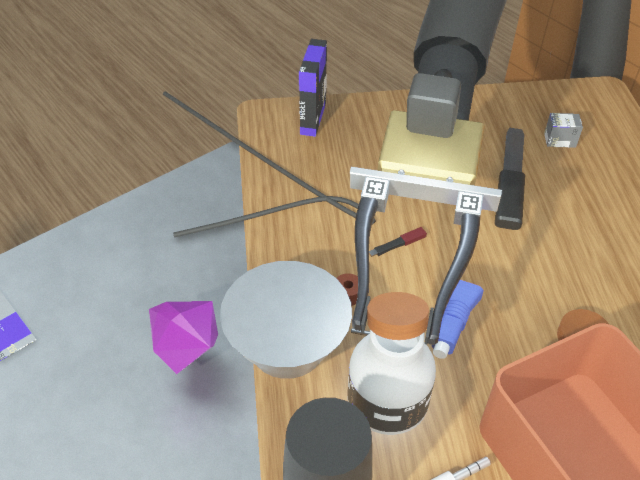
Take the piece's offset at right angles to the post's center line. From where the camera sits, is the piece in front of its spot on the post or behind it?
behind
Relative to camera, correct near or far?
Near
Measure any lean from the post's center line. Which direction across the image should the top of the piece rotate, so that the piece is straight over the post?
Right
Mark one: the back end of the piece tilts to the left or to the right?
left
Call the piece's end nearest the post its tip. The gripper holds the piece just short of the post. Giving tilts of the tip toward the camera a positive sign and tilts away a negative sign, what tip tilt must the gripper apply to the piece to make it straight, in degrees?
-20°
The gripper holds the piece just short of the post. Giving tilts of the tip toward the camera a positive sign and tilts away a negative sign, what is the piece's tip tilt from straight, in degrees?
+20°
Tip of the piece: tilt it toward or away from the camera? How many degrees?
Away, 20°
